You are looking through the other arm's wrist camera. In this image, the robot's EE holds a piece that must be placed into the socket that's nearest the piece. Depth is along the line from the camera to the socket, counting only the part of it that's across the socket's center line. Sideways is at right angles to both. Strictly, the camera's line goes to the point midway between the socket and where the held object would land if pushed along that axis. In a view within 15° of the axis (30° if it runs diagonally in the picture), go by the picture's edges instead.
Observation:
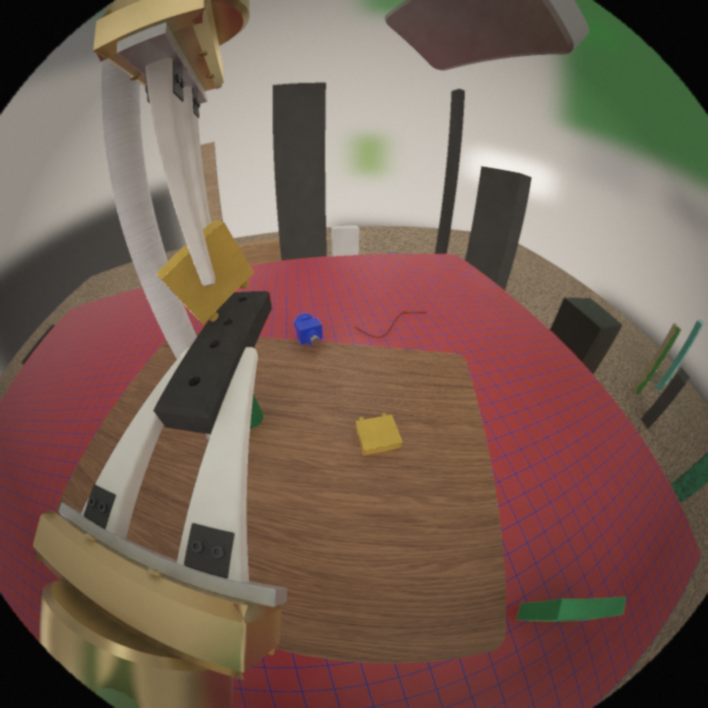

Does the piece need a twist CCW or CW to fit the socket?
It needs a 38.1° twist CCW.
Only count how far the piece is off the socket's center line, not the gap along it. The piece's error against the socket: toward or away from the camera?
Toward
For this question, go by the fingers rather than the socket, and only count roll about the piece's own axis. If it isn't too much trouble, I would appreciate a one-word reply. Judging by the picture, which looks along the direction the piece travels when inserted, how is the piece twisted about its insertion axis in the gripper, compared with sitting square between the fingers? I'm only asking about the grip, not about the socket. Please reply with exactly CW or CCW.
CCW
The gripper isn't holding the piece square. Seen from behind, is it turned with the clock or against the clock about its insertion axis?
It's turned against the clock.
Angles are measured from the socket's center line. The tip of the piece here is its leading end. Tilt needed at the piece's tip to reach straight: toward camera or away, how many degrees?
Toward, 11.1°
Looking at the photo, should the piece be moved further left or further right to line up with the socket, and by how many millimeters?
Further right, 2.3 mm
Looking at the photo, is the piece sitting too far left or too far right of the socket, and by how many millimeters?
Too far left, 2.3 mm
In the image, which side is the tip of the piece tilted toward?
Right
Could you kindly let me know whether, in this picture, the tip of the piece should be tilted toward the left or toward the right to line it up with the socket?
The tip should be tilted toward the left.
